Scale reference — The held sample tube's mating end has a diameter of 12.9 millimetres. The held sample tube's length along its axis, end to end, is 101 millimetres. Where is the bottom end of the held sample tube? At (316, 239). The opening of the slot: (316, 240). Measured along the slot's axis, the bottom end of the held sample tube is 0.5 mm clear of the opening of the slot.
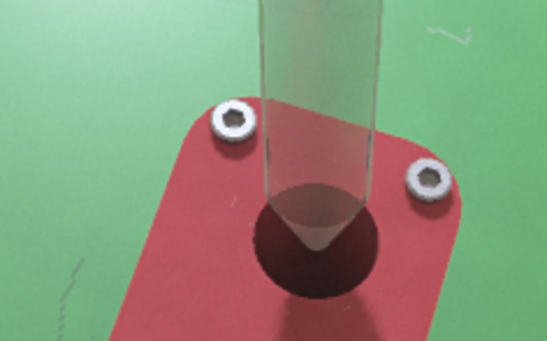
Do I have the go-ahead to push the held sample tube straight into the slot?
Not yet. Tilt the held sample tube's back end 6.3° right and 10.2° toward the camera, pivoting on its tip. Then slide it straight in.
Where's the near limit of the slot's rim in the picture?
(304, 297)
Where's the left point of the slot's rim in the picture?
(254, 227)
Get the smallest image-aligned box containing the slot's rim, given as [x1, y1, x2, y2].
[253, 183, 379, 299]
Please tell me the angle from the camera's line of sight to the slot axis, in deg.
24.6°
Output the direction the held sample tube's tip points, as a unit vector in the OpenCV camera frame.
[0.01, 0.54, 0.84]
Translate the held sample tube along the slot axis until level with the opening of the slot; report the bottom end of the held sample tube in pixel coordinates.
(316, 241)
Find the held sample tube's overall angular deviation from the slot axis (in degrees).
11.9°
